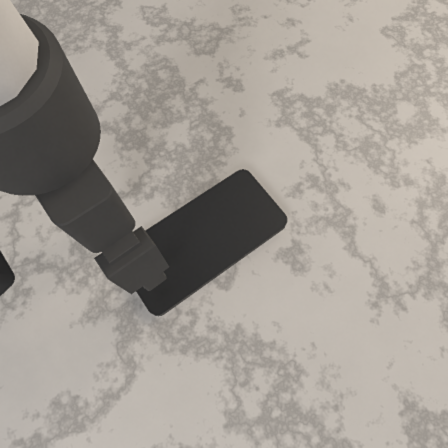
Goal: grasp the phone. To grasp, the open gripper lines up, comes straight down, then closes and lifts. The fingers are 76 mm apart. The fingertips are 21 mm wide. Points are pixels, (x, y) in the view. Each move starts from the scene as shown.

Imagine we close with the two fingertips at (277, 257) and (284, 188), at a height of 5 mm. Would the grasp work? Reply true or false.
false

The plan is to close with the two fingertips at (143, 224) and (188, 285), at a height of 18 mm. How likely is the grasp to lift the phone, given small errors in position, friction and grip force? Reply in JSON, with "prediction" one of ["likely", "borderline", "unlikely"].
{"prediction": "unlikely"}
